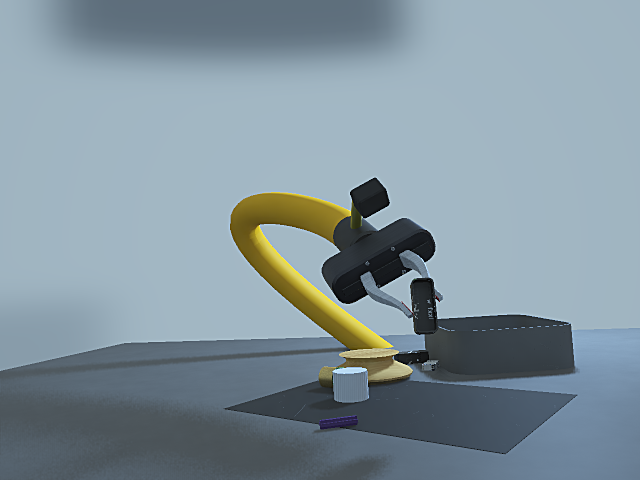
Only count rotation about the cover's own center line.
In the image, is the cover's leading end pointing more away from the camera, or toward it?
toward
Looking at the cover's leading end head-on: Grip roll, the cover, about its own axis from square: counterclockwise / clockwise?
clockwise
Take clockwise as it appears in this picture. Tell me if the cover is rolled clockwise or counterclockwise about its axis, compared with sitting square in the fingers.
clockwise
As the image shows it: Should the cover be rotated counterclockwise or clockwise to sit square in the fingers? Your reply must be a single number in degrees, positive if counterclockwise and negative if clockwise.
27
